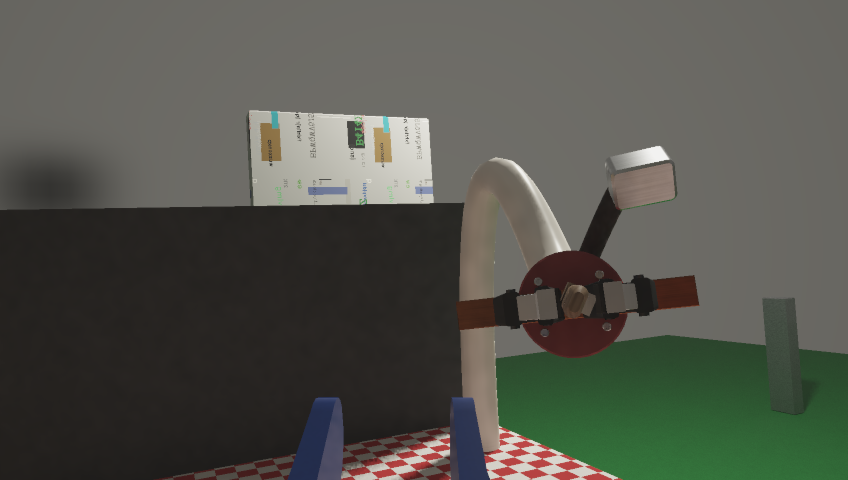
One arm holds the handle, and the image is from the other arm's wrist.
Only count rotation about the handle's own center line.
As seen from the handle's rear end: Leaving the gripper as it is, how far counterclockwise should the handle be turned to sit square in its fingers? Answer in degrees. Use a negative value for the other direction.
-29.8
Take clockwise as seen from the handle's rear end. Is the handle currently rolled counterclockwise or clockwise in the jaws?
counterclockwise
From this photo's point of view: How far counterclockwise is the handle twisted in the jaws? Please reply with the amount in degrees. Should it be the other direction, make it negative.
-29.8
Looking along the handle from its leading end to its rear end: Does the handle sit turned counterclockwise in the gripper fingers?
no
